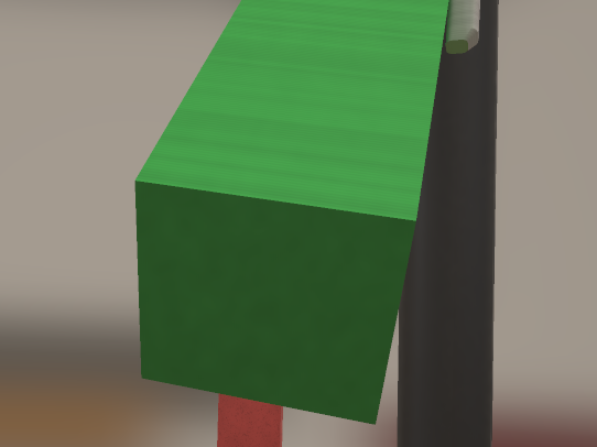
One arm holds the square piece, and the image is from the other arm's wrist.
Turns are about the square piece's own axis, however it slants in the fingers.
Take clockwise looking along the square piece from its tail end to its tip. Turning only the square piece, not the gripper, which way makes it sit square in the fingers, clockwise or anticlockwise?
Clockwise
